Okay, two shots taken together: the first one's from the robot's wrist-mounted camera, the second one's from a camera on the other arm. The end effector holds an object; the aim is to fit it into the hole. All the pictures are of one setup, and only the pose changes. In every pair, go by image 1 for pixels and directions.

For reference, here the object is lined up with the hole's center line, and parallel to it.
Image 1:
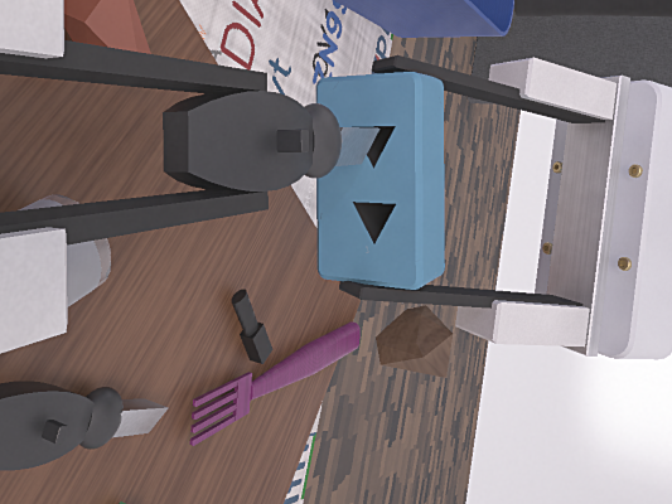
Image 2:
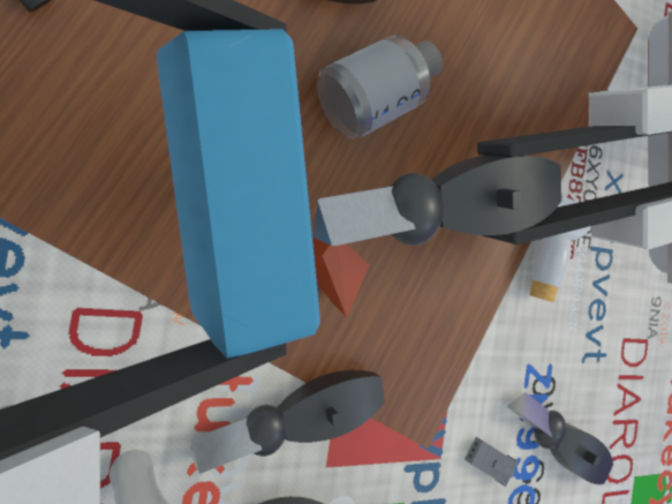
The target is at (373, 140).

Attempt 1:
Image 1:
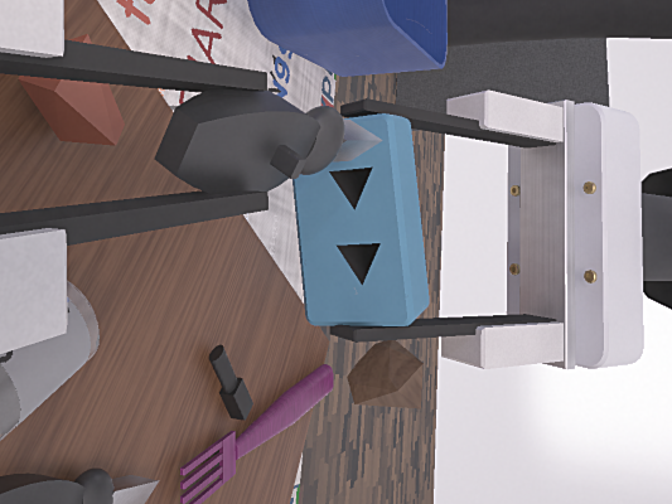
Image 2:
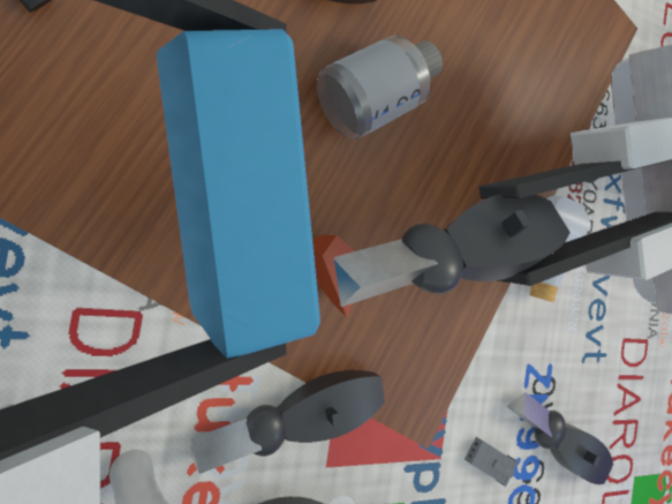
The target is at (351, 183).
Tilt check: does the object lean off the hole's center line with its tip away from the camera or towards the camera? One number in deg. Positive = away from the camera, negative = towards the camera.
-7

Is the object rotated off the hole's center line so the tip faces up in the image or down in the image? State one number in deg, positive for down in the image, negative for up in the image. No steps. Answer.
0

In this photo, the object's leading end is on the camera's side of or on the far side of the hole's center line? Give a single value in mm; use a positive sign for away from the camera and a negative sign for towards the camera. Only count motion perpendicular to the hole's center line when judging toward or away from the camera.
-7.6
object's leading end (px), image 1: (362, 140)
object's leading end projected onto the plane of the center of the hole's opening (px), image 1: (372, 140)

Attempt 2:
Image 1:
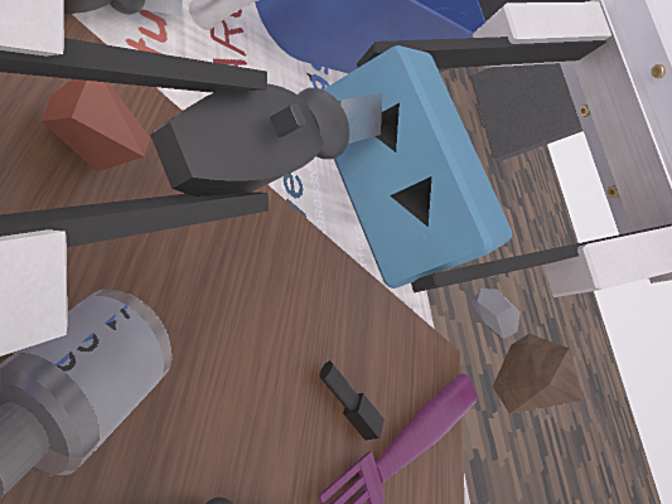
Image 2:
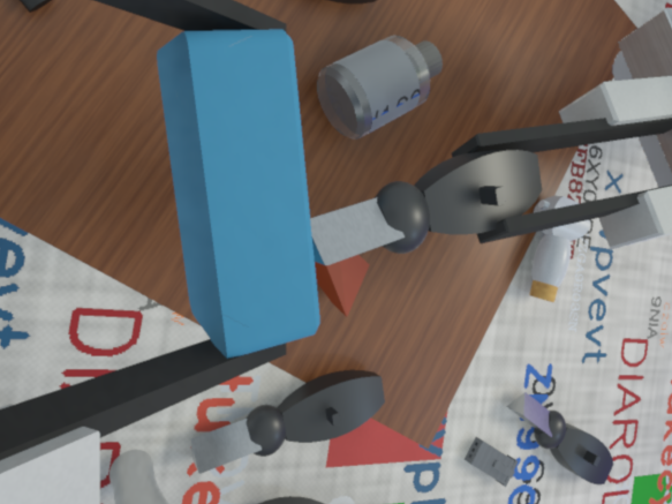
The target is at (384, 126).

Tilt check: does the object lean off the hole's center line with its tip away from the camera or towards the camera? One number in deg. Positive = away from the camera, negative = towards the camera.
-1

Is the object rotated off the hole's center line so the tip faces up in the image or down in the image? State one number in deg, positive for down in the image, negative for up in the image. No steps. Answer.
-7

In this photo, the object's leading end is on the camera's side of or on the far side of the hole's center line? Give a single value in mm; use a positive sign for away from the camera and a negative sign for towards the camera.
1.9
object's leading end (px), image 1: (371, 112)
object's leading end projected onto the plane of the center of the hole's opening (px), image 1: (379, 112)
